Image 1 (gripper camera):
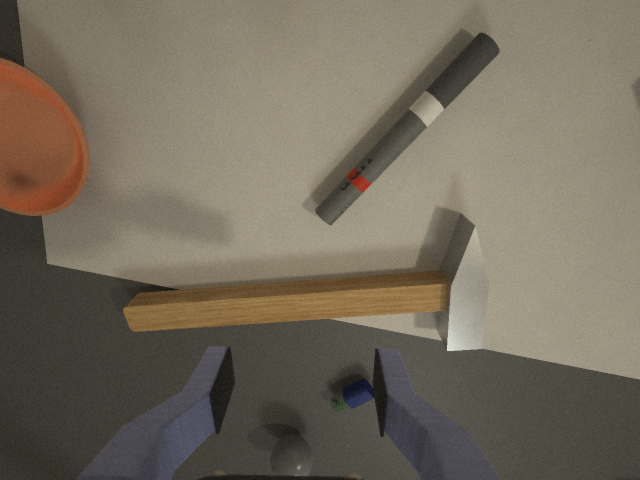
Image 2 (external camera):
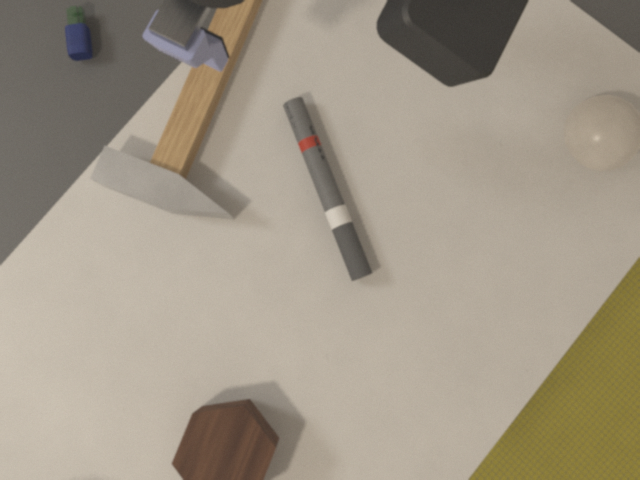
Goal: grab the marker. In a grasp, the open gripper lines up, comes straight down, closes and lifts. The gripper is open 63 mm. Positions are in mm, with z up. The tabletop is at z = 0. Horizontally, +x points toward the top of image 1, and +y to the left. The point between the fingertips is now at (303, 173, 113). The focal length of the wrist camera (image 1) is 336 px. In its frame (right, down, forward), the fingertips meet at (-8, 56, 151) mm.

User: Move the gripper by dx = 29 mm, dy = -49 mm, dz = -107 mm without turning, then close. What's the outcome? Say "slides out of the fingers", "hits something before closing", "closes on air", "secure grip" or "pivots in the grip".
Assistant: hits something before closing

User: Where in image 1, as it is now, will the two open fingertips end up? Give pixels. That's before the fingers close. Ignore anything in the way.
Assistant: (337, 223) and (426, 223)

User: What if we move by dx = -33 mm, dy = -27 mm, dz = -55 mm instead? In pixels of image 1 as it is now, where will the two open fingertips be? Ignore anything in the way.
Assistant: (303, 341) and (402, 343)

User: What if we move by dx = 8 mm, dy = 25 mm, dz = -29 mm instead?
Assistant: (198, 312) and (319, 313)
